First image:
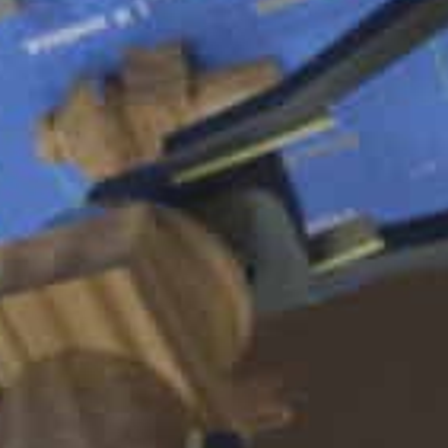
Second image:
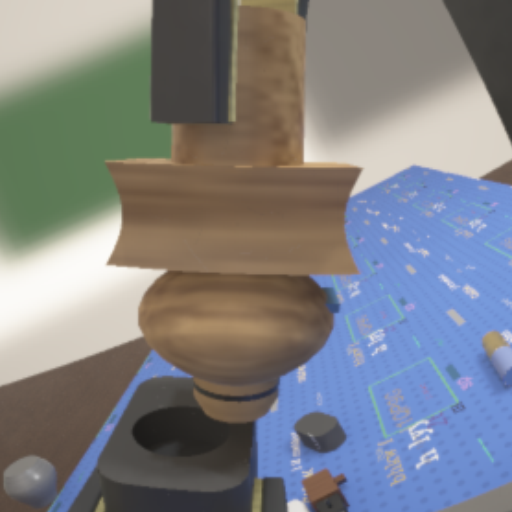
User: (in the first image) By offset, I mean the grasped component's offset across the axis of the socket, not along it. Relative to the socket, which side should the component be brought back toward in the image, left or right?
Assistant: Right
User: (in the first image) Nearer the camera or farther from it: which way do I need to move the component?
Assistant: Farther from it.
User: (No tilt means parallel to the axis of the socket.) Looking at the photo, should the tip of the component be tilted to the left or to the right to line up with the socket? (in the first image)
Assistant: To the left.
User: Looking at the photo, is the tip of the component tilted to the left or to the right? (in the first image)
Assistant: To the right.
